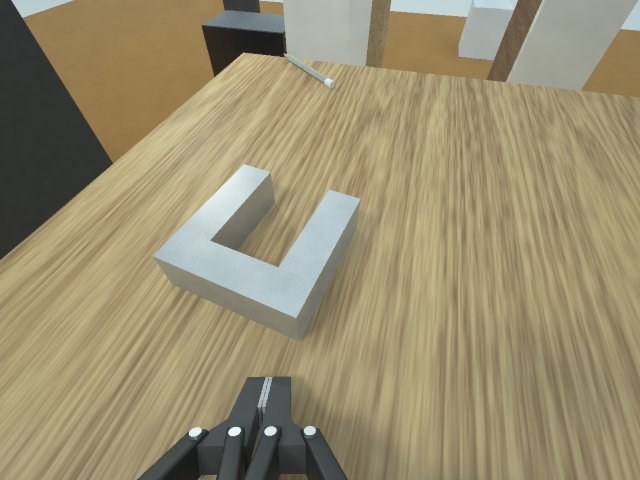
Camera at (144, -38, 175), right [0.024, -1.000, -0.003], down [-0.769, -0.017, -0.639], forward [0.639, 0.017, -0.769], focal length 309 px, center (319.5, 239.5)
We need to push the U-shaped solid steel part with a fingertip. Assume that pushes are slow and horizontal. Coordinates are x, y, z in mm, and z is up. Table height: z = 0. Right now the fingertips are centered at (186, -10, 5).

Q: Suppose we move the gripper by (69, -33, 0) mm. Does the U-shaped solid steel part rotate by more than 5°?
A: Yes.

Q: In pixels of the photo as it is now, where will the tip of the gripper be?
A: (332, 276)

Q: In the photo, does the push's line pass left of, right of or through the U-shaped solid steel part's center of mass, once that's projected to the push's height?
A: Right of it
